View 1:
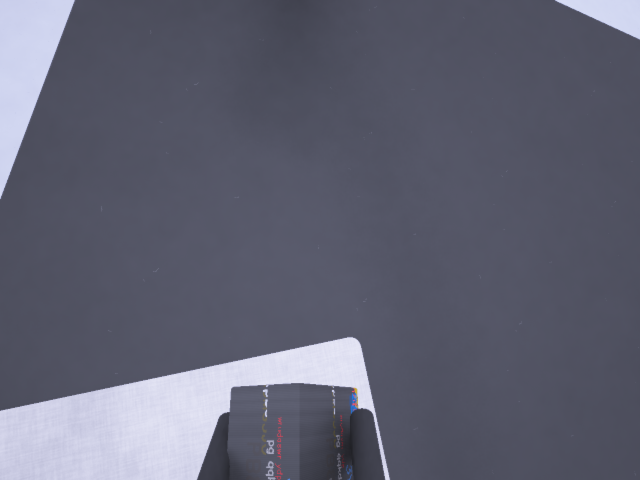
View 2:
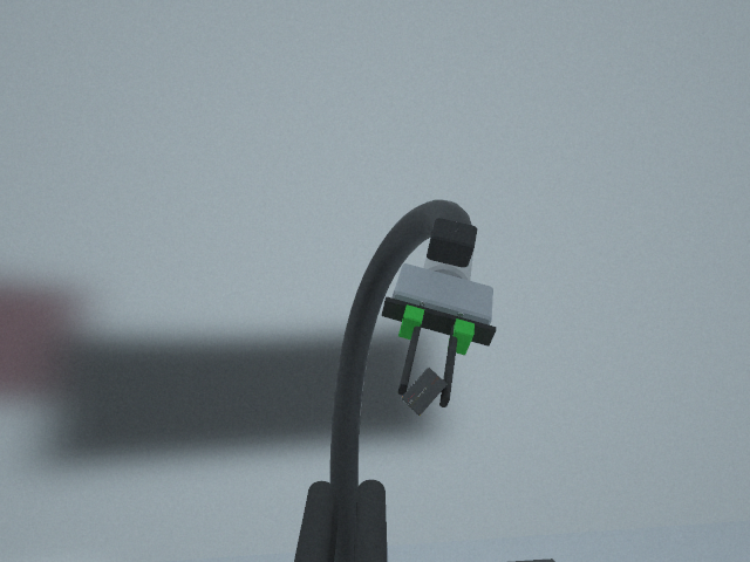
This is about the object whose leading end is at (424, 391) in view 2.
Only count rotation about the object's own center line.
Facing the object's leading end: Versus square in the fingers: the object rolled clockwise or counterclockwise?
clockwise
